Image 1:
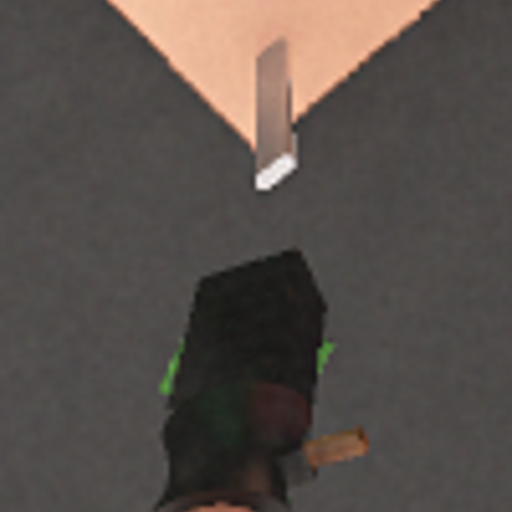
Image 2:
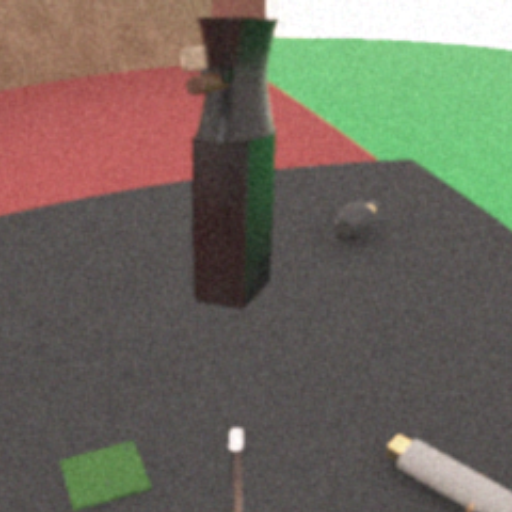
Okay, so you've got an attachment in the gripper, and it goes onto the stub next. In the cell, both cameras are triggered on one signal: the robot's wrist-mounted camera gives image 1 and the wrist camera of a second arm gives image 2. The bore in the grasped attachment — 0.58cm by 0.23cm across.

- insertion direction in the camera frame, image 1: [0.05, -0.43, 0.90]
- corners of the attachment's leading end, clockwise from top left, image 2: (192, 302), (222, 274), (271, 282), (244, 310)
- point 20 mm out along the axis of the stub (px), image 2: (235, 342)

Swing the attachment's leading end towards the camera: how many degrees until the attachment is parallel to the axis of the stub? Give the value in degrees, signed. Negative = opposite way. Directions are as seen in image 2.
-7.9

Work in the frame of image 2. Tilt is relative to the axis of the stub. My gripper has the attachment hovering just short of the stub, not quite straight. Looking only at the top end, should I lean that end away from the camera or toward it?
Toward the camera.
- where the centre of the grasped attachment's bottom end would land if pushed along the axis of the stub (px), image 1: (262, 187)
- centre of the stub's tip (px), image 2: (236, 439)
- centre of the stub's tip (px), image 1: (274, 172)

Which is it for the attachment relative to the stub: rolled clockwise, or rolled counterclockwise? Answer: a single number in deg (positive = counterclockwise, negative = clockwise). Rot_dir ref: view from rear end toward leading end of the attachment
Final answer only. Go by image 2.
-18.5

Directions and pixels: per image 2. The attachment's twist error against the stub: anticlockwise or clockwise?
The twist error is clockwise.

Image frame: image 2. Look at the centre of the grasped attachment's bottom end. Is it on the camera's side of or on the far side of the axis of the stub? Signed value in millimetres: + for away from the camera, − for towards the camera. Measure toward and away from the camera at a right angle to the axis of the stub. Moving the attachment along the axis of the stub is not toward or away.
+2.3
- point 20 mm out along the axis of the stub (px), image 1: (275, 245)
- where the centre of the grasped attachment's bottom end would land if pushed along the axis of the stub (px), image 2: (234, 430)
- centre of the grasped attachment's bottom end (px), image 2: (233, 291)
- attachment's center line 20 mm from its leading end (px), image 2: (235, 158)
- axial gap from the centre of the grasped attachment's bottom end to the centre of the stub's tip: 27.5 mm
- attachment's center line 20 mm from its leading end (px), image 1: (241, 404)
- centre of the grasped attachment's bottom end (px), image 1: (262, 292)
